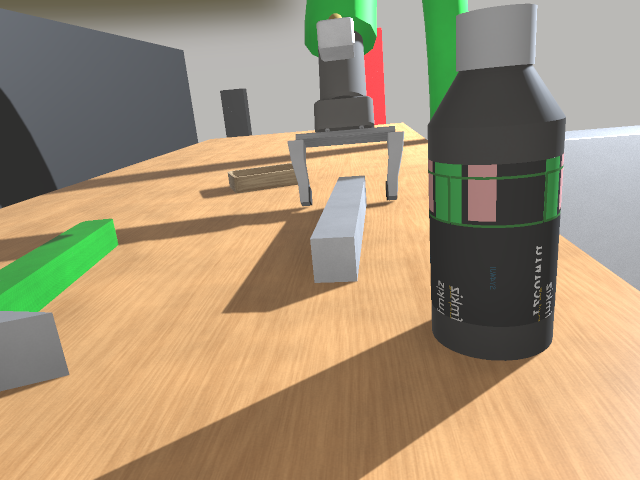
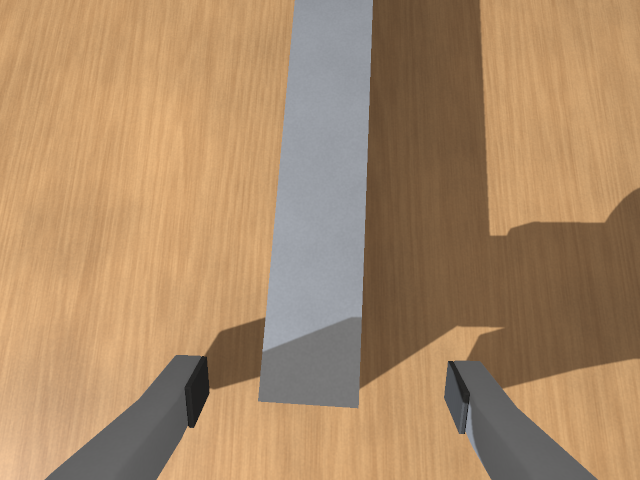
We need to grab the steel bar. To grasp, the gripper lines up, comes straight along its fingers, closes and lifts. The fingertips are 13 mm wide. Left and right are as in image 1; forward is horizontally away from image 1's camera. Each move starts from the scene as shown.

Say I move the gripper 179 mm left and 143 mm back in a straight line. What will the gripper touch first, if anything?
The steel bar

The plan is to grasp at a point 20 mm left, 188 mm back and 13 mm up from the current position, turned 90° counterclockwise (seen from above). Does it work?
No.

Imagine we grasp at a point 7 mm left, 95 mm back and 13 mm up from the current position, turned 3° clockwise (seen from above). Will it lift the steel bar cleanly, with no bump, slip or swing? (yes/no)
yes
